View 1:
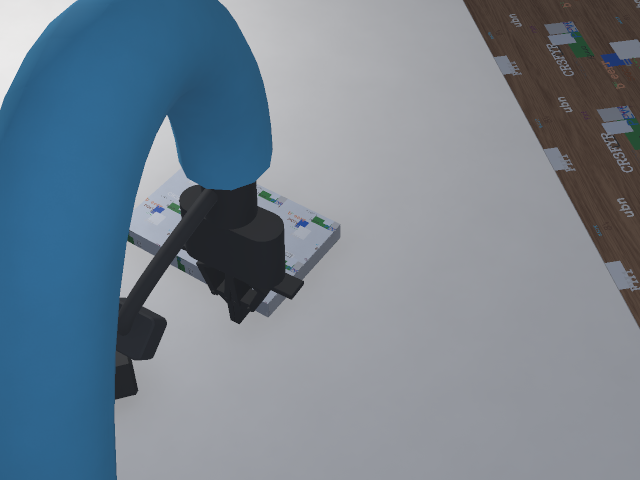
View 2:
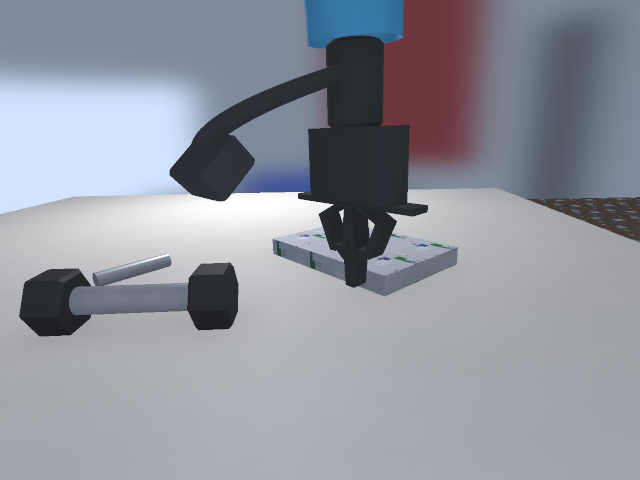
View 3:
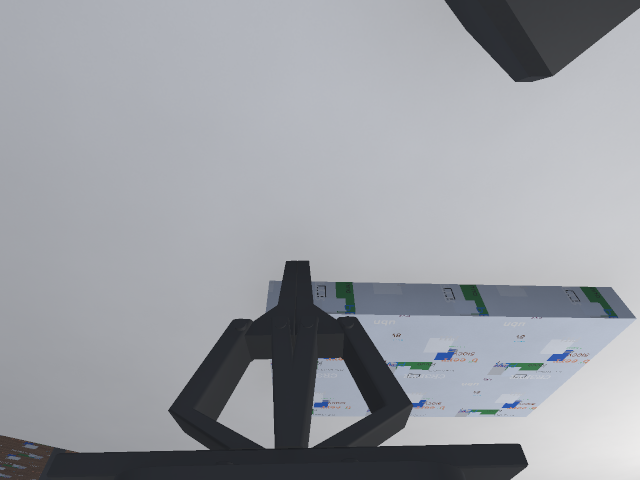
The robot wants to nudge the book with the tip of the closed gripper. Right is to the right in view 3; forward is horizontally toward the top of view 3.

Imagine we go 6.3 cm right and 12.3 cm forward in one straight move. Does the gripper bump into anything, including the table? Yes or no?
Yes
